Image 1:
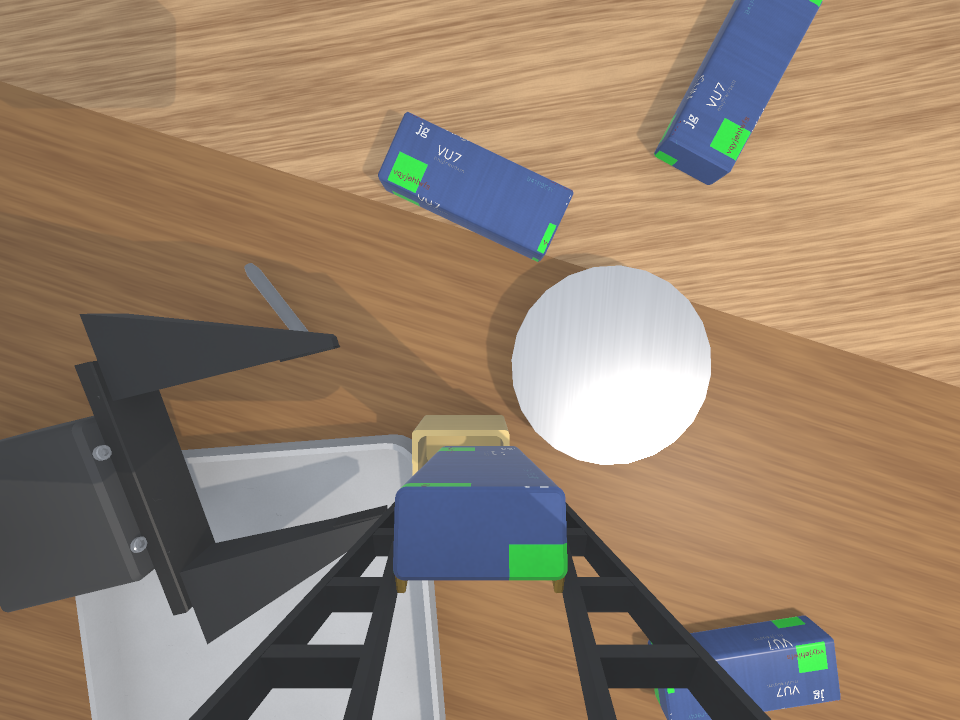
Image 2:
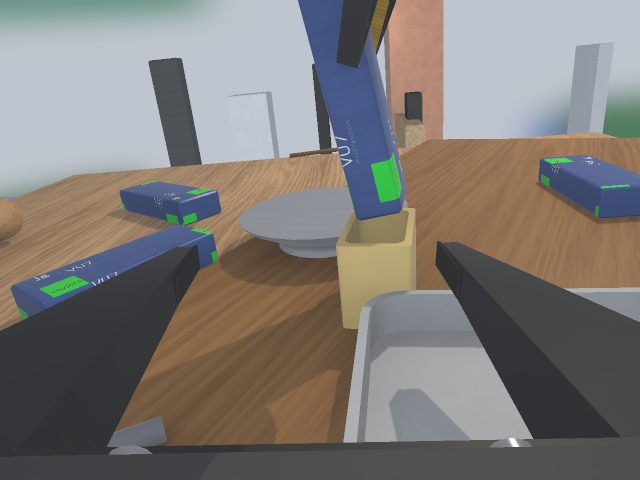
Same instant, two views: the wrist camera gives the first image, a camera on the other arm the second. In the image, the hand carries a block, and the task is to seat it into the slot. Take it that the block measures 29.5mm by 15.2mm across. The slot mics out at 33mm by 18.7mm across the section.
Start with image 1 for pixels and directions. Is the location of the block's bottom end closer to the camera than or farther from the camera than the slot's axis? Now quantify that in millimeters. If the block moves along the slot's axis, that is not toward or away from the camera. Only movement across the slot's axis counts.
0 mm

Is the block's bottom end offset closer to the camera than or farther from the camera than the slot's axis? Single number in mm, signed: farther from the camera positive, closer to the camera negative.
0

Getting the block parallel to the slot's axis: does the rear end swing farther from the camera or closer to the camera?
Farther

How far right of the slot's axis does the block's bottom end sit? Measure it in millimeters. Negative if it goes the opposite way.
7

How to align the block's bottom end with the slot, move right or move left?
Left
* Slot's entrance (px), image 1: (460, 459)
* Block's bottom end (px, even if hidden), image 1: (479, 466)
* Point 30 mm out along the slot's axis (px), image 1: (455, 491)
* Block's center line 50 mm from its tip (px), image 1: (479, 498)
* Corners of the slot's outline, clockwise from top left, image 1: (417, 435), (503, 435), (503, 483), (418, 483)
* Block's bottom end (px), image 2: (383, 204)
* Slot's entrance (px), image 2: (378, 225)
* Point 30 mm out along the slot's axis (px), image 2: (374, 135)
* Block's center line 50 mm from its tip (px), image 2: (346, 55)
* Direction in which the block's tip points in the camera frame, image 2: [0.27, 0.91, 0.30]
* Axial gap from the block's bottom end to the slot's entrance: 5 mm
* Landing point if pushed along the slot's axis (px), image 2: (384, 218)
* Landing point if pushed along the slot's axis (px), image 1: (479, 462)
